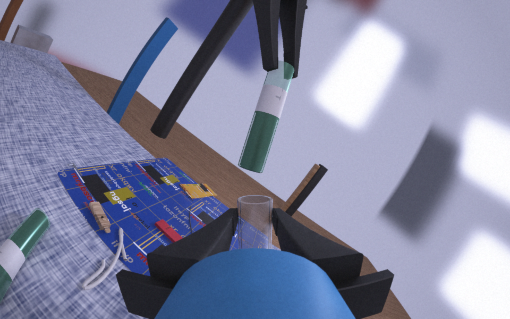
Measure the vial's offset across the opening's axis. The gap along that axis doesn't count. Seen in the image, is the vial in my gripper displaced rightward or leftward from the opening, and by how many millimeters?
Leftward, 4.7 mm

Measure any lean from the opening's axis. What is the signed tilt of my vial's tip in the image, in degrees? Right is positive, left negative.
-18°

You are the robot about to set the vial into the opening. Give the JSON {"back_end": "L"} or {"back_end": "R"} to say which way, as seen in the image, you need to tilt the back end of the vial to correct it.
{"back_end": "L"}

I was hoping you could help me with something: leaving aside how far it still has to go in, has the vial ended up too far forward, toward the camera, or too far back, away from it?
back

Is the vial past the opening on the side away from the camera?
Yes

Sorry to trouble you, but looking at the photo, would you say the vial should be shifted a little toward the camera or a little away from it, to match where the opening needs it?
toward
